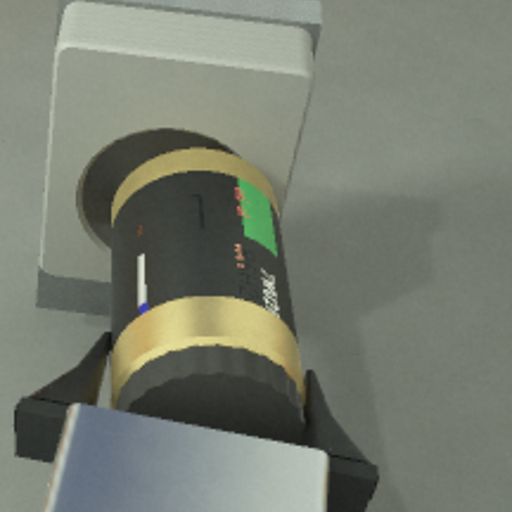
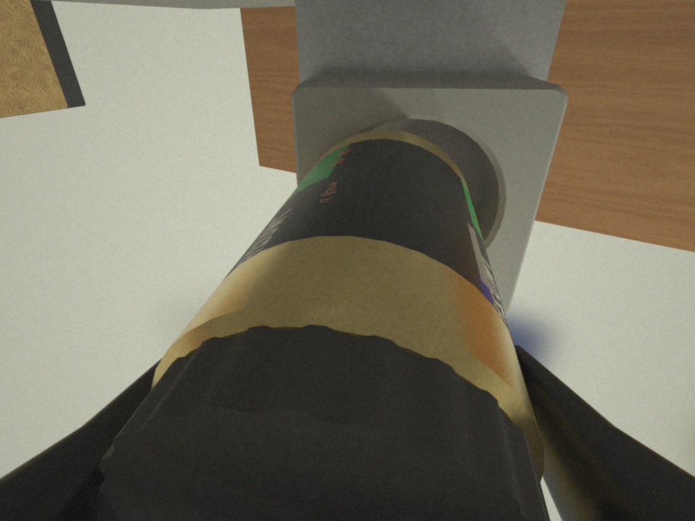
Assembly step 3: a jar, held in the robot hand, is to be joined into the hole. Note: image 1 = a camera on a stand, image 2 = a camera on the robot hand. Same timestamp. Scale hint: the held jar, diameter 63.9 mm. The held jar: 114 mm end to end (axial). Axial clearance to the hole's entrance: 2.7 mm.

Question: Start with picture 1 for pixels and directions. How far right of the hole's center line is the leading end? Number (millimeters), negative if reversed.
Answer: 10.0
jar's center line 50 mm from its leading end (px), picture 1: (199, 300)
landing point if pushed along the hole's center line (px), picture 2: (384, 210)
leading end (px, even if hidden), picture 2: (384, 213)
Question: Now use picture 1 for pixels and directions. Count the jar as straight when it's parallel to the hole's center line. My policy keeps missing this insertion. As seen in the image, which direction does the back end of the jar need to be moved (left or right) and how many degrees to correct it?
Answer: Left, 5 degrees
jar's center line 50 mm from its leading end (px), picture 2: (369, 286)
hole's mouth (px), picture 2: (409, 211)
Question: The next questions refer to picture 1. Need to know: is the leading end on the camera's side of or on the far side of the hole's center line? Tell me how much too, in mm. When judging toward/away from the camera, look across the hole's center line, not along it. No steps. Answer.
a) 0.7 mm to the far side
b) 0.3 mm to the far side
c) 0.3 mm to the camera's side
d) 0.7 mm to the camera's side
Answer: a
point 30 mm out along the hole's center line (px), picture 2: (415, 248)
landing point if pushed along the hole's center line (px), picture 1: (193, 207)
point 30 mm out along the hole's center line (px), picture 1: (163, 255)
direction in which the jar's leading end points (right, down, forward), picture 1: [0.03, -0.68, 0.73]
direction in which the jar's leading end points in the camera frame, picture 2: [0.17, -0.51, 0.84]
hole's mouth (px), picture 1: (168, 205)
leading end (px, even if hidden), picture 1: (193, 212)
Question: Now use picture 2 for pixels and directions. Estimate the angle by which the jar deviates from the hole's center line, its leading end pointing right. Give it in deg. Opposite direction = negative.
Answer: 5
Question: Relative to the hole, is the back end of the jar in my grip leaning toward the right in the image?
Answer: No
